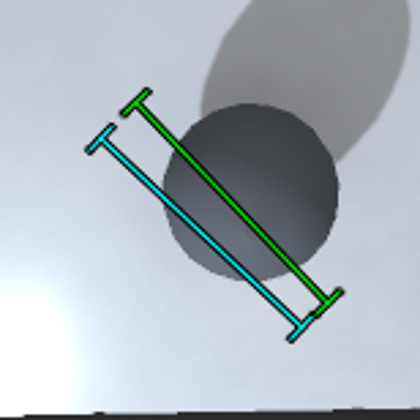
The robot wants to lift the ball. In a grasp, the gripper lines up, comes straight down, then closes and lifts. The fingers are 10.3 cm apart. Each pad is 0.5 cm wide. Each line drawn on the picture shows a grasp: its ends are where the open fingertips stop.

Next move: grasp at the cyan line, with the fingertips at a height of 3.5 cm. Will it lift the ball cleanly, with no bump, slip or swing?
No.
